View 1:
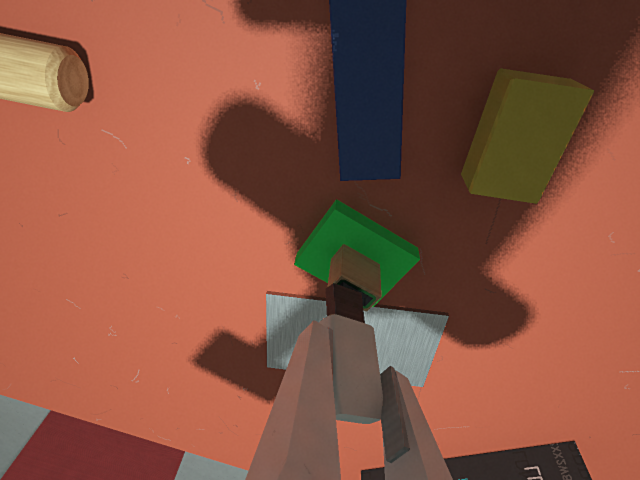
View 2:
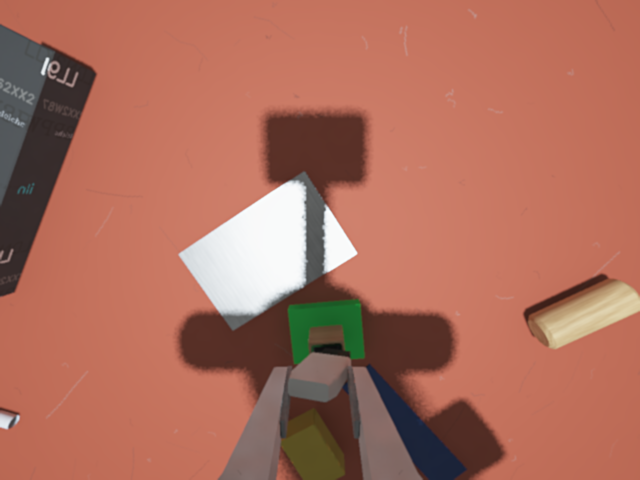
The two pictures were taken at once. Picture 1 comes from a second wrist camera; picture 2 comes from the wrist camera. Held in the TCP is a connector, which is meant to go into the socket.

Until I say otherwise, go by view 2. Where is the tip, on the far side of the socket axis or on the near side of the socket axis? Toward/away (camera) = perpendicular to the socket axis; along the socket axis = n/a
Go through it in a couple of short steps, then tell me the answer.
View 2: tip at (337, 354), socket at (326, 351)
View 1: tip at (343, 290), socket at (354, 294)
Let g be the gap along the axis, d the offset away from view 2's camera, and s the offset to the right in view 2
s ≈ 4.8 mm
In view 2 it looks 1.5 mm out along the axis: 0.46 g + 0.89 d - 0.03 s = 1.5
In view 1 it looks -1.1 mm out along the axis: 0.67 g - 0.61 d - 0.43 s = -1.1
Solving: g = 2.1 mm, d = 0.8 mm
=> far side
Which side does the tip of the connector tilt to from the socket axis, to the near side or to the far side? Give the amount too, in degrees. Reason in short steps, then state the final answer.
Tip at (337, 354)
30 mm back along its center line: (316, 379)
If it were straight, that would be at (340, 395)
The difference has a component of 13.8 px to the near side
At about 2.54 px/mm, that's 13.8 / 2.54 = 5.4 mm
Its back end leans asin(5.4 / 30) = 10° that way, so its tip points to the far side
=> far side, 10 degrees
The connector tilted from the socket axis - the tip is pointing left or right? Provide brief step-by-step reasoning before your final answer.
Tip at (337, 354)
30 mm back along its center line: (316, 379)
If it were straight, that would be at (340, 395)
The difference has a component of 23.3 px left
At about 2.74 px/mm, that's 23.3 / 2.74 = 8.5 mm
Its back end leans asin(8.5 / 30) = 16° that way, so its tip points right
=> right
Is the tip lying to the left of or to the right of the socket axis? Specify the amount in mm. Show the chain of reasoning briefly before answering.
Tip at (337, 354), socket at (326, 351)
Gap along the axis ≈ 2.2 mm
Pushed straight in, it lands at (337, 352)
Its miss has a component of 10.4 px right
Scale that way ≈ 2.17 px/mm
Offset = 10.4 / 2.17 = 4.8 mm
=> right, 4.8 mm
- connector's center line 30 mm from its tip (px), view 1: (351, 382)
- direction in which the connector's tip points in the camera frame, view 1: [-0.04, -0.79, 0.61]
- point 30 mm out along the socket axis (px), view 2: (327, 390)
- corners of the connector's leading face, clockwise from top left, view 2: (325, 347), (350, 351), (350, 361), (324, 357)
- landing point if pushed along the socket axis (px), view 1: (343, 286)
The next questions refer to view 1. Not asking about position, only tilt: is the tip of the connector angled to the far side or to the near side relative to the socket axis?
near side
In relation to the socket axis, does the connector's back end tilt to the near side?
no
